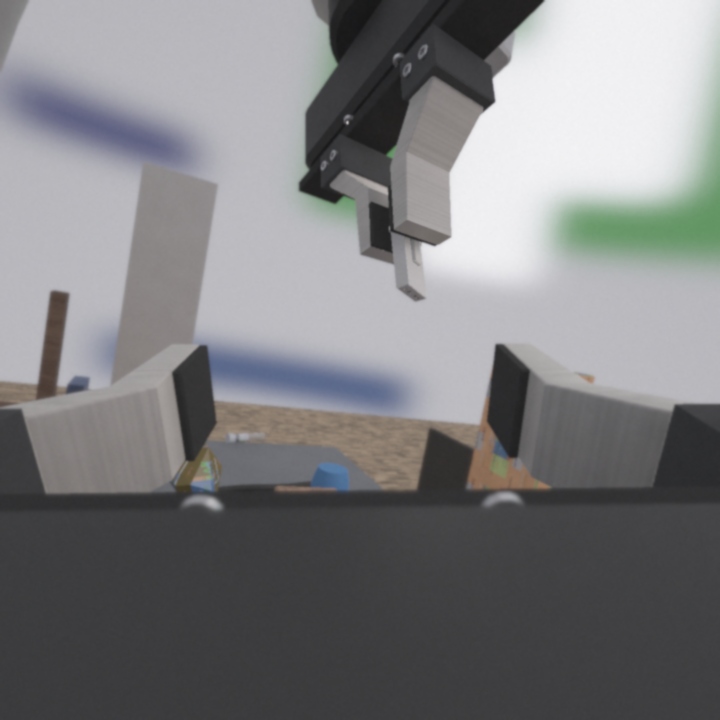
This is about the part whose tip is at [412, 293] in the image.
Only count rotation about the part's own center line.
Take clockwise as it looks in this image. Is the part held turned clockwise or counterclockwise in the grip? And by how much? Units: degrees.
23.4° clockwise
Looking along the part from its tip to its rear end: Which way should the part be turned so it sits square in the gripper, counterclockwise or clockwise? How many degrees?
23.4° counterclockwise
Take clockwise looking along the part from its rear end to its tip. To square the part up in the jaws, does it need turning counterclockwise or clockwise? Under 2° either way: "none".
clockwise
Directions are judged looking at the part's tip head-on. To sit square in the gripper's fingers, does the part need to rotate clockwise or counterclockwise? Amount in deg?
23.4° counterclockwise
